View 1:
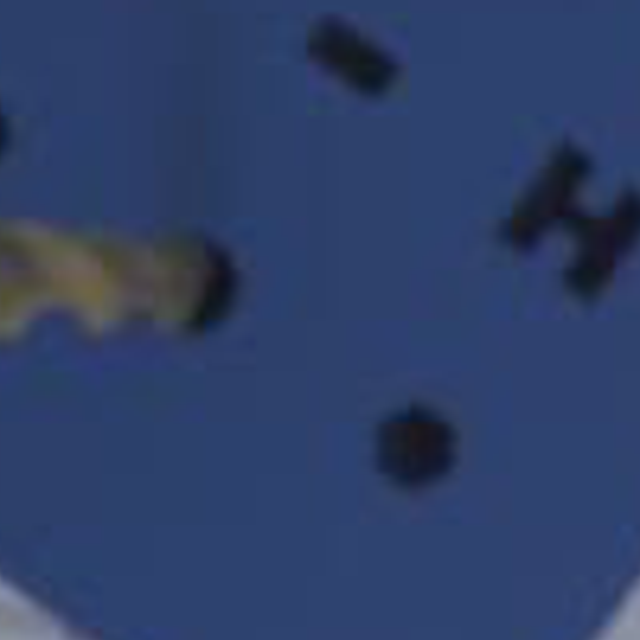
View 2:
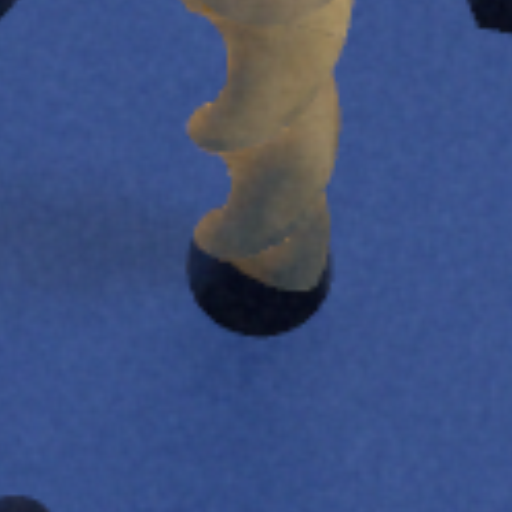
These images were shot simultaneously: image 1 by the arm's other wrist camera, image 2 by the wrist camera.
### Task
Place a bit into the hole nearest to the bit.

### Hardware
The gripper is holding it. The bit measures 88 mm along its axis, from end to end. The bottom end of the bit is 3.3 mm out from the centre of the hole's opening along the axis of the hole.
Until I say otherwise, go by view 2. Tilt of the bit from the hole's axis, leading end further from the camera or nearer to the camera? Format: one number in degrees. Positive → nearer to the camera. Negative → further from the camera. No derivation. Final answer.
-2
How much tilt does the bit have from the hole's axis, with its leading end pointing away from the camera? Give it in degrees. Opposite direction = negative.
2
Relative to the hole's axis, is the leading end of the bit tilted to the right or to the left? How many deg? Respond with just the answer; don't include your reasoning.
right, 1°
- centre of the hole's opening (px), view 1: (188, 284)
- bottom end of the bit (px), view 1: (180, 285)
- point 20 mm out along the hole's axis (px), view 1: (129, 287)
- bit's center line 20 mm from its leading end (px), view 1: (110, 282)
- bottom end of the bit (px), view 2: (261, 249)
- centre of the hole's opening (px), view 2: (259, 266)
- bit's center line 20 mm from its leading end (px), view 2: (263, 146)
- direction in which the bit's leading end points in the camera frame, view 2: [0.03, 0.13, 0.99]
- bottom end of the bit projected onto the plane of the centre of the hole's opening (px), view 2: (260, 265)
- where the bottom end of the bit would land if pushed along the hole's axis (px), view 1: (189, 284)
